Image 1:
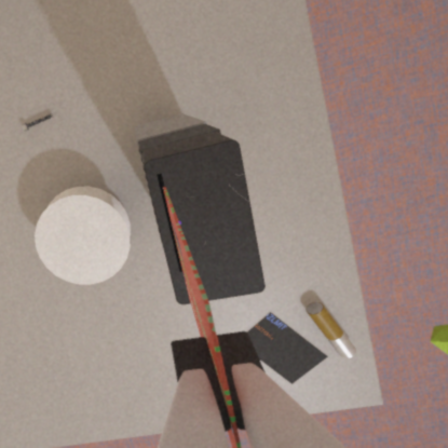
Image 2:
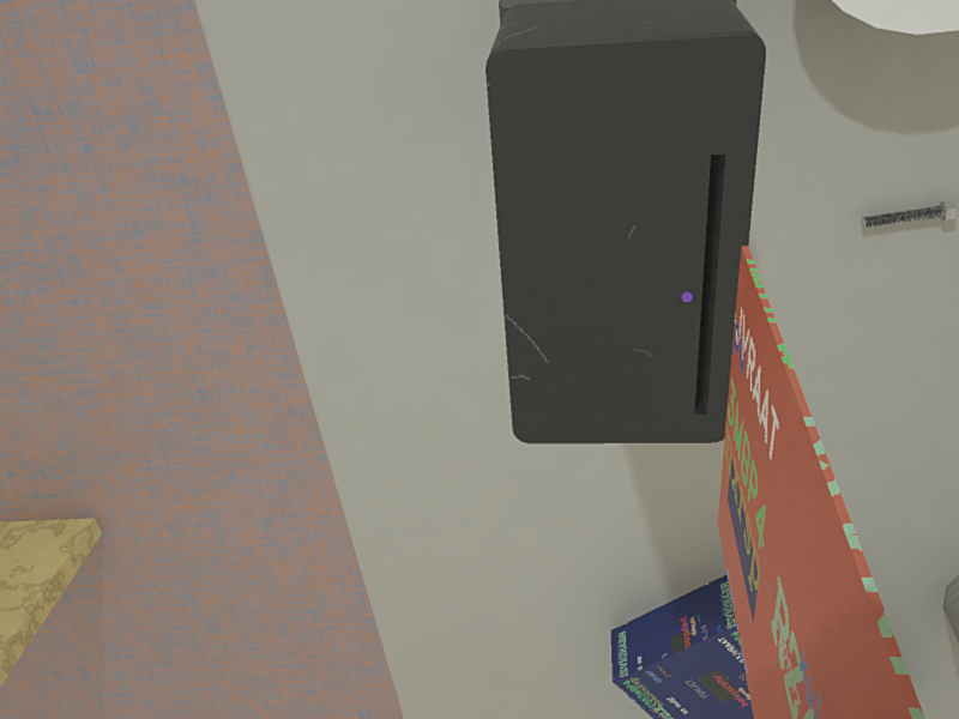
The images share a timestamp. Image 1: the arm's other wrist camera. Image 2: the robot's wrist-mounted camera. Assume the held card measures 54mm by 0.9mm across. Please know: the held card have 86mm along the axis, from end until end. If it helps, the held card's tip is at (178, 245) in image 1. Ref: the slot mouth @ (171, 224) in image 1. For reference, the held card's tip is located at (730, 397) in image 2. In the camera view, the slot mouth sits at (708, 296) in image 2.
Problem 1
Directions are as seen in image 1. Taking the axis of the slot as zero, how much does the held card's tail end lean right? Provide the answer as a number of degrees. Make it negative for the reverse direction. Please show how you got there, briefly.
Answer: Tip at (178, 245)
50 mm back along its center line: (199, 314)
If it were straight, that would be at (199, 314)
The difference has a component of 0.0 px left
At about 3.47 px/mm, that's 0.0 / 3.47 = 0.0 mm
Its tail end leans asin(0.0 / 50) = 0° that way
=> 0

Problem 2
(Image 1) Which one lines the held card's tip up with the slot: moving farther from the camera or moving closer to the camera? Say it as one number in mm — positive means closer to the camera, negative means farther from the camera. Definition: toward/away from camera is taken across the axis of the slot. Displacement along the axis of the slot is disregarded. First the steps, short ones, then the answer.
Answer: Image 1: tip at (178, 245), slot at (171, 224)
Image 2: tip at (730, 397), slot at (708, 296)
Let g be the gap along the axis, d the offset away from image 1's camera, and s the offset to the right in image 1
s ≈ 0.2 mm
In image 1 it looks 9.6 mm out along the axis: 0.36 g + 0.93 d = 9.6
In image 2 it looks 17.0 mm out along the axis: 0.48 g - 0.86 d - 0.18 s = 17.0
Solving: g = 31.9 mm, d = -2.0 mm
=> -2.0
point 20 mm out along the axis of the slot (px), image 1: (175, 239)
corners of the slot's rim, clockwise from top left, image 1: (156, 174), (161, 173), (184, 271), (179, 272)
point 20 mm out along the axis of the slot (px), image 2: (722, 349)
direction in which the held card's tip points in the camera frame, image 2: [0.09, -0.54, 0.83]
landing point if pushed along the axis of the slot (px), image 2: (707, 305)
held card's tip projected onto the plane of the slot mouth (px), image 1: (170, 220)
